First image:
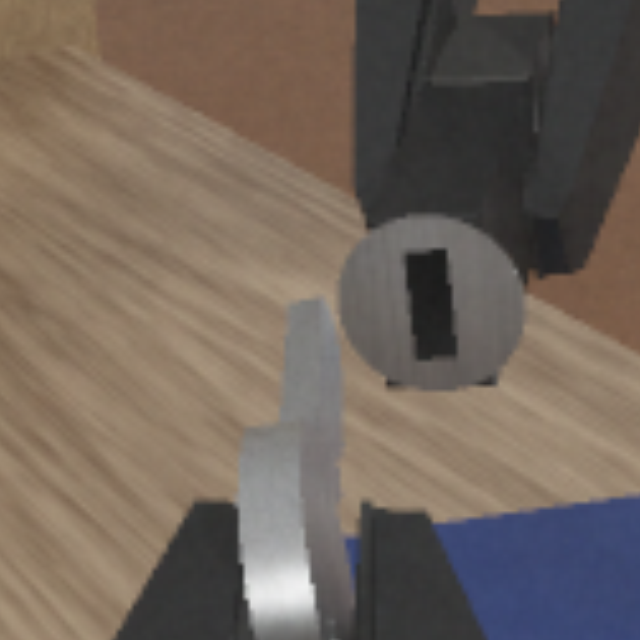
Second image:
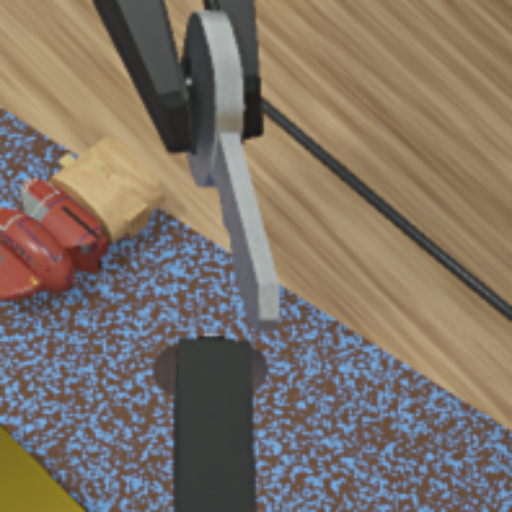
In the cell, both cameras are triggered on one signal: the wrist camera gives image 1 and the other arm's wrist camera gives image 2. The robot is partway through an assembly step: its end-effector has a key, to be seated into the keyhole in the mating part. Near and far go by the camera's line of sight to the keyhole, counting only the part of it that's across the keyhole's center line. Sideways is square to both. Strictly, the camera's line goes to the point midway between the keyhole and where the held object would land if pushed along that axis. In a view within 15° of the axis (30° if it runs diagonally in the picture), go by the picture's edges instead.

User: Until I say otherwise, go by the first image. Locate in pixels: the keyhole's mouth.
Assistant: x=431, y=305
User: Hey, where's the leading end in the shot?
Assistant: x=318, y=332
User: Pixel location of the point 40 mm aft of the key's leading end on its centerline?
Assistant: x=304, y=636
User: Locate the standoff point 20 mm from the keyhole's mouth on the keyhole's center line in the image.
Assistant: x=382, y=434
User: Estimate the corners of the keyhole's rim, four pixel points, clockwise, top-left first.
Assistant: x=403, y=250, x=447, y=249, x=458, y=358, x=415, y=359
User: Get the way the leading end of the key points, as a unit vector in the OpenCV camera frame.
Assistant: [-0.01, -0.55, 0.84]
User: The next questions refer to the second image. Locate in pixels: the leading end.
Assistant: x=267, y=325
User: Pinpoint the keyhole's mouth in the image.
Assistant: x=210, y=371
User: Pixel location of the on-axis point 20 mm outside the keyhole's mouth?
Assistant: x=207, y=237
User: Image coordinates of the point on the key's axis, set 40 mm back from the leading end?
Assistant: x=204, y=80
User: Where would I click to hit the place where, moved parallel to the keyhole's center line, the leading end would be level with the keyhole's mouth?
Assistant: x=269, y=369
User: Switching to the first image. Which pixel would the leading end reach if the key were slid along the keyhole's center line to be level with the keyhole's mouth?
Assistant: x=335, y=295
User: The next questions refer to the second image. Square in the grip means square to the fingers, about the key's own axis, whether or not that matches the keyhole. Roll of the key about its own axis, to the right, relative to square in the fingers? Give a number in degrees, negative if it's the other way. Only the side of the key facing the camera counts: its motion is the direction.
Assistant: 14
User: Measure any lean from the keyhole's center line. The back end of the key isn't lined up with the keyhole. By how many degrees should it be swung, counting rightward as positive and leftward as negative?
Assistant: +10°
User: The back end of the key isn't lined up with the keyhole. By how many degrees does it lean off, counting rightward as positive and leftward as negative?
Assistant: -10°
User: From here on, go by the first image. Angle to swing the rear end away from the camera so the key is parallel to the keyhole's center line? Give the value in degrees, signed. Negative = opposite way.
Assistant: 4
